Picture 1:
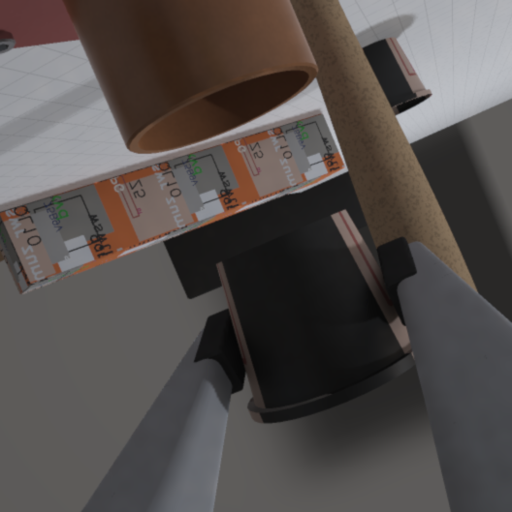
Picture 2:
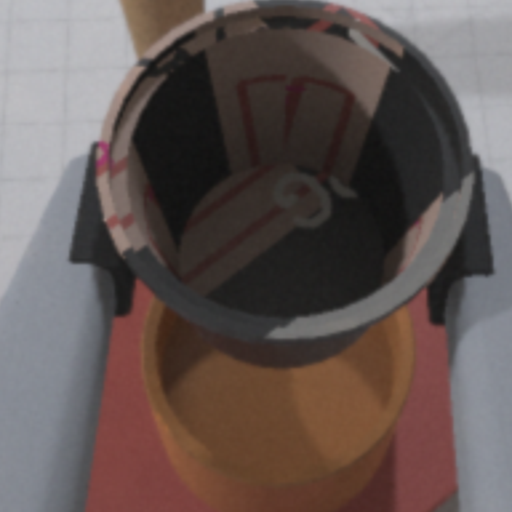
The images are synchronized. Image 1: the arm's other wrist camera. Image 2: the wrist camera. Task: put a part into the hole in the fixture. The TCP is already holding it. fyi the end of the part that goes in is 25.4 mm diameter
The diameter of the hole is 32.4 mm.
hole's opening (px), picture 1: (224, 112)
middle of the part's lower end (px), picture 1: (281, 236)
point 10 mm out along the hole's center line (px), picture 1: (247, 165)
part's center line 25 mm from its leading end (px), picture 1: (334, 362)
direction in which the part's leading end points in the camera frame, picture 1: [-0.39, -0.92, -0.04]
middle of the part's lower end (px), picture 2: (282, 260)
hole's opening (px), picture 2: (278, 344)
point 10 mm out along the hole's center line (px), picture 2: (279, 320)
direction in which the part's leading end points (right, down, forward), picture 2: [-0.04, 0.47, 0.88]
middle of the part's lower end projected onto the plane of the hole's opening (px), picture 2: (279, 324)
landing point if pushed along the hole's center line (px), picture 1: (228, 114)
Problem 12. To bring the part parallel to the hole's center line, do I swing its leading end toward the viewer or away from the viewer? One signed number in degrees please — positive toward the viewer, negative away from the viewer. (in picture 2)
0
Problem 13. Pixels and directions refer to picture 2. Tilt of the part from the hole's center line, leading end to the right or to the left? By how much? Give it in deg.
0°
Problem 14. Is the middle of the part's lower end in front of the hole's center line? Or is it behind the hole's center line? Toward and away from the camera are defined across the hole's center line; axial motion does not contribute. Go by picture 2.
behind
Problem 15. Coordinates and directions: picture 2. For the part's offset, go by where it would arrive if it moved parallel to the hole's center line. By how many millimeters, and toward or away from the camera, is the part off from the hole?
2.7 mm away from the camera.
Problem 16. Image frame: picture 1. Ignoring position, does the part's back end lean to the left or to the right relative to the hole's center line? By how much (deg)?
0°
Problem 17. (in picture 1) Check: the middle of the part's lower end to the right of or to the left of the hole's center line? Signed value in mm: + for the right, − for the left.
0.5
